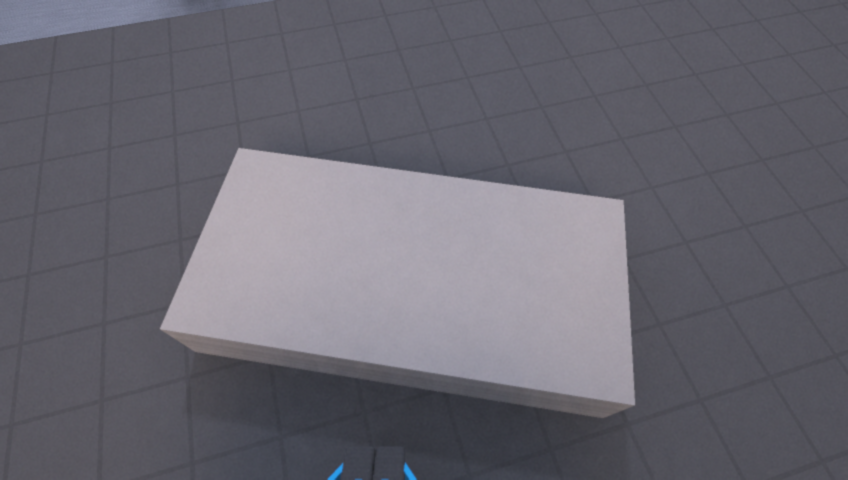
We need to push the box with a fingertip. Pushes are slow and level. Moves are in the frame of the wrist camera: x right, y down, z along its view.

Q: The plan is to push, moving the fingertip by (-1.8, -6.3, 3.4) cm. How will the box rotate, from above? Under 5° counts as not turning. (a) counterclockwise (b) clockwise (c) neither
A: b

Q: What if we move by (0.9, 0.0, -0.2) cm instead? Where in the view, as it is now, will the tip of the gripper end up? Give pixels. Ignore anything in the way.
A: (409, 464)

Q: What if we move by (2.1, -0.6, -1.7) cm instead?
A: (461, 468)
